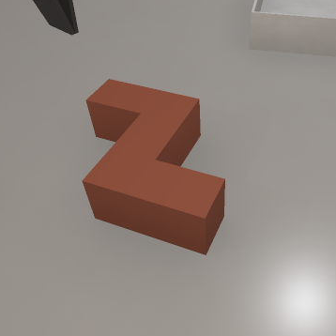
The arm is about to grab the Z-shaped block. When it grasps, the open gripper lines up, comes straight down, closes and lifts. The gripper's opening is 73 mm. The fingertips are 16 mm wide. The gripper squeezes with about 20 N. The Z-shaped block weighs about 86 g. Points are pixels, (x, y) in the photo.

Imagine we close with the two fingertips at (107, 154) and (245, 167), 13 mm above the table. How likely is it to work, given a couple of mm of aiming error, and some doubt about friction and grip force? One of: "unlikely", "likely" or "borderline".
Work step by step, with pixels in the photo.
Way in: clear.
The fingers overlap it by 13 mm from their tips.
Width at the pads: 25 mm
Once gripped, the pads press on it head-on.
Weight: about 86 g
Center of mass: (150, 154), 3 mm horizontally from the middle of where it's gripped
The pads can hold that.
Answer: likely
